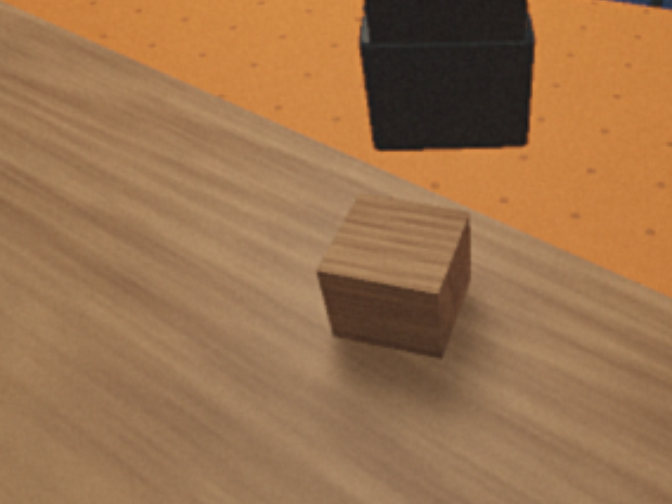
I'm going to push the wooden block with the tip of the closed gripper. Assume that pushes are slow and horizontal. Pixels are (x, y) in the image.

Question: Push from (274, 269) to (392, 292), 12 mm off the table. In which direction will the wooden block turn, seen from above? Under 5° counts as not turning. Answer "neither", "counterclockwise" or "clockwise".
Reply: counterclockwise
